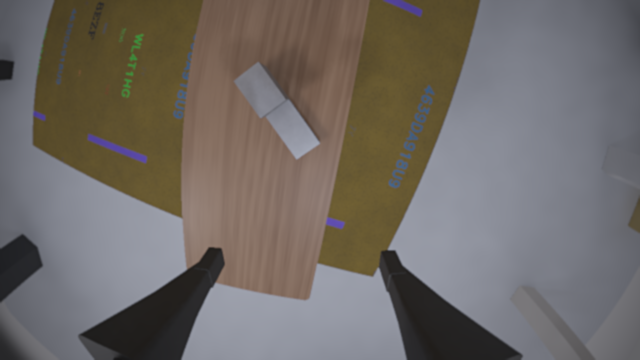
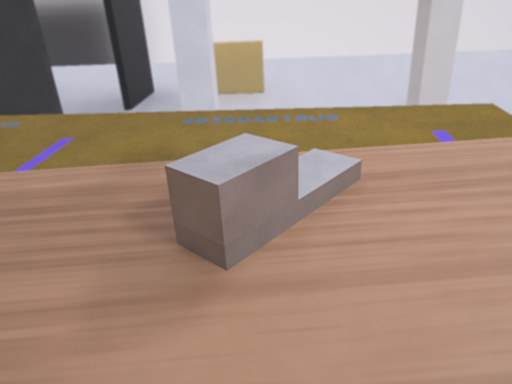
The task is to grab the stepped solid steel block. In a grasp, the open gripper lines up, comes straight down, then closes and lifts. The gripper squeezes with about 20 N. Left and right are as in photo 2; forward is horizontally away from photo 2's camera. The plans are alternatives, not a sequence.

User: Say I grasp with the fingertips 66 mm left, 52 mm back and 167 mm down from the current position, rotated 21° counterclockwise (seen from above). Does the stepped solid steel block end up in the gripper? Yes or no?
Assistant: Yes

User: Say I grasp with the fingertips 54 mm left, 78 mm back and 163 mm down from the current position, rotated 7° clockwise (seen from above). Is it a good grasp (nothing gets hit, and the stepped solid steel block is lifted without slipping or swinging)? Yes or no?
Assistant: No

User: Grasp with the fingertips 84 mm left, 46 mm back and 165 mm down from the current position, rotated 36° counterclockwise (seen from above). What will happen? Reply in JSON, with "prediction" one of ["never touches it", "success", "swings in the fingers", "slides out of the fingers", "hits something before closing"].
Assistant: {"prediction": "success"}

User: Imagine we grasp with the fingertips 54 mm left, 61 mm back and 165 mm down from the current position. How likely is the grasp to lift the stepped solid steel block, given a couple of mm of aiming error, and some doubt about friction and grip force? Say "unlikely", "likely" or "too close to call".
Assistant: unlikely

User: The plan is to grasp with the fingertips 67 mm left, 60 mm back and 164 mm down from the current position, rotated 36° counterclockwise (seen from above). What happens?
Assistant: It's held firmly, and lifts cleanly.
